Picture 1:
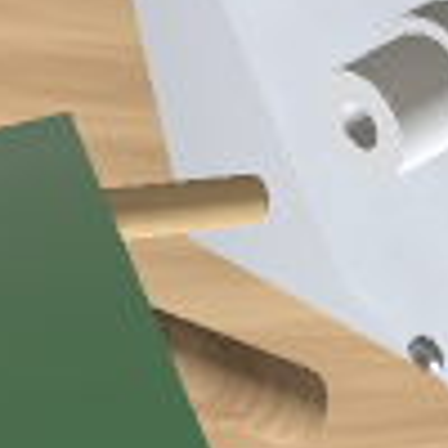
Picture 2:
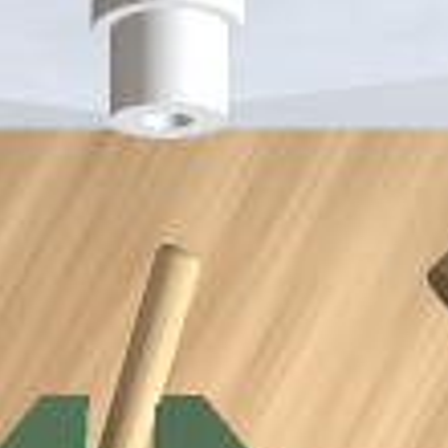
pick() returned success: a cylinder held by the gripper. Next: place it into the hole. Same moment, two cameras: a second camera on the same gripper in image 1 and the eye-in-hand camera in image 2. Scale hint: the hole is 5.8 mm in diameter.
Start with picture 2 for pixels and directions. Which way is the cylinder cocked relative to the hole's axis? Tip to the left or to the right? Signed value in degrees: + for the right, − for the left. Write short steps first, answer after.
Tip at (181, 248)
20 mm back along its center line: (132, 410)
If it were straight, that would be at (181, 419)
The difference has a component of 49.5 px to the left
At about 8.49 px/mm, that's 49.5 / 8.49 = 5.8 mm
Its tail end leans asin(5.8 / 20) = 17° that way, so its tip points to the right
=> +17
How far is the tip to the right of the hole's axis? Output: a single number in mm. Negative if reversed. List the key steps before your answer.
Tip at (181, 248), hole at (168, 121)
Gap along the axis ≈ 15.1 mm
Pushed straight in, it lands at (181, 119)
Its miss has a component of 13.3 px to the right
Scale that way ≈ 8.55 px/mm
Offset = 13.3 / 8.55 = 1.6 mm
=> +1.6
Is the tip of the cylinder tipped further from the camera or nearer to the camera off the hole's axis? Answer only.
Nearer
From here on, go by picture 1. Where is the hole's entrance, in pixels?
(359, 126)
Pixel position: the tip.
(260, 198)
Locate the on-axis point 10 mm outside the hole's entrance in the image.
(289, 164)
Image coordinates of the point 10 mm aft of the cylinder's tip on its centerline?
(174, 207)
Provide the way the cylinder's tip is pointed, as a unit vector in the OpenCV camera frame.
[0.95, -0.10, 0.29]
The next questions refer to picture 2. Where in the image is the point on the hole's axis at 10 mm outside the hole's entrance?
(168, 206)
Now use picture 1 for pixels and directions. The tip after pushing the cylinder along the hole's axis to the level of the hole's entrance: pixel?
(366, 140)
